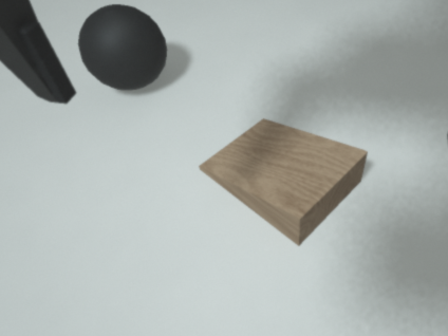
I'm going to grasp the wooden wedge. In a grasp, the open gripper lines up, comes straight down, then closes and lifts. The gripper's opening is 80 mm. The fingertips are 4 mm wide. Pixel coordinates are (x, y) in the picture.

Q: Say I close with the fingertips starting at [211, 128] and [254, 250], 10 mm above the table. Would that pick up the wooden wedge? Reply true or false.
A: false
